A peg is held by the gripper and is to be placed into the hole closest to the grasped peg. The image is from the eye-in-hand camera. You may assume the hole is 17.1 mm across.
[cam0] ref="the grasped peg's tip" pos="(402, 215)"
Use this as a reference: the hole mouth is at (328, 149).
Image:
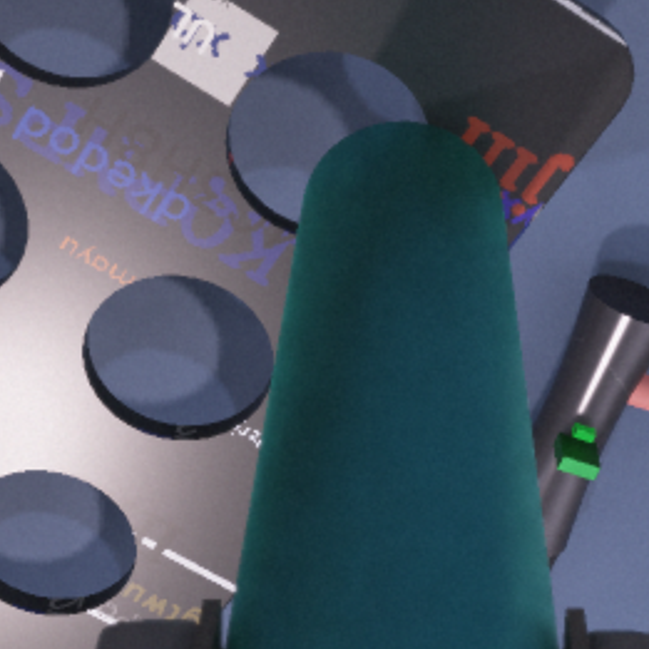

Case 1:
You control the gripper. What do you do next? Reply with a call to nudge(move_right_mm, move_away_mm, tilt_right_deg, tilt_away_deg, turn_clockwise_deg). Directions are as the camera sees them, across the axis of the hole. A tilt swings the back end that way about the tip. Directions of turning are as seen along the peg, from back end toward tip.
nudge(-6.7, -4.9, 0, 1, 0)
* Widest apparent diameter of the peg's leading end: 201 px
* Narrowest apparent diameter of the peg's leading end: 182 px
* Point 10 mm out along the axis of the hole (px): (320, 199)
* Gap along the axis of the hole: 1.0 mm
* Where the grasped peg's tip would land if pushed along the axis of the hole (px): (402, 209)
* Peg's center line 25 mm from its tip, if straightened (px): (396, 371)
